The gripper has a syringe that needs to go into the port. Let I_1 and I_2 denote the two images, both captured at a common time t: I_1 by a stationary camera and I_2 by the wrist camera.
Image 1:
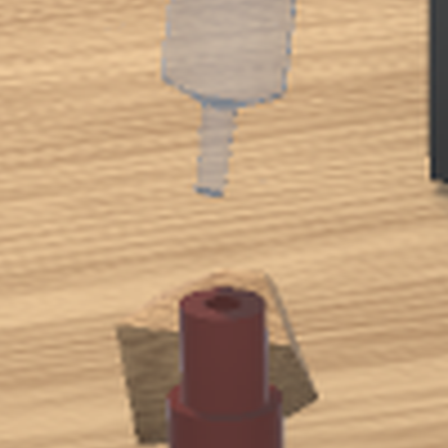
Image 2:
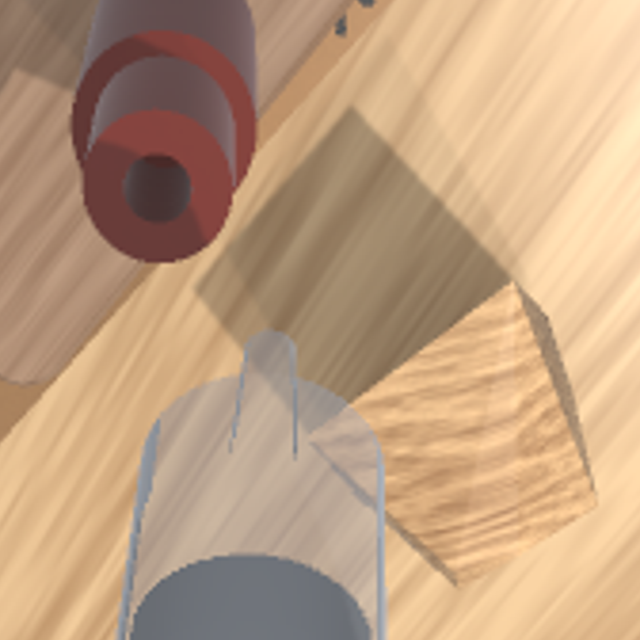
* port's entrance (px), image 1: [223, 303]
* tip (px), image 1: [209, 192]
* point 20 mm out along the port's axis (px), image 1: [220, 164]
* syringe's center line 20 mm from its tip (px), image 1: [226, 54]
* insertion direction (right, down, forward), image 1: [0.02, 1.00, 0.09]
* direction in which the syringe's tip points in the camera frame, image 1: [-0.12, 0.99, 0.01]
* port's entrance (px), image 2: [157, 188]
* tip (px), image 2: [270, 352]
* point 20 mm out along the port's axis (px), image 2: [146, 291]
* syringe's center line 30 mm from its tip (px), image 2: [253, 611]
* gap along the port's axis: 11.7 mm
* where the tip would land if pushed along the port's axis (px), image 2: [268, 291]
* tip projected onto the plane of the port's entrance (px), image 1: [210, 271]

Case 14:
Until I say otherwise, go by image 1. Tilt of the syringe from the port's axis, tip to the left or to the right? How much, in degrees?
left, 8°

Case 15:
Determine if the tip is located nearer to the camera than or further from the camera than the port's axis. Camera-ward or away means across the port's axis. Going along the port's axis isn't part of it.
further

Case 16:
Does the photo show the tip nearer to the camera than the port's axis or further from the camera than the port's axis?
further

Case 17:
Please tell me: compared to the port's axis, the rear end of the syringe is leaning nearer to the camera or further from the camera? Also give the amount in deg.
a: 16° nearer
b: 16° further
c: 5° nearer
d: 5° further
d

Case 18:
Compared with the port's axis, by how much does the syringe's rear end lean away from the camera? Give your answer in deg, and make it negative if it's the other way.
+5

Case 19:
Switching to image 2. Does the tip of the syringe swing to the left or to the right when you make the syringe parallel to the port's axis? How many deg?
left, 2°

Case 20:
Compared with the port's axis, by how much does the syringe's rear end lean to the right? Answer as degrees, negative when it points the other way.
-2
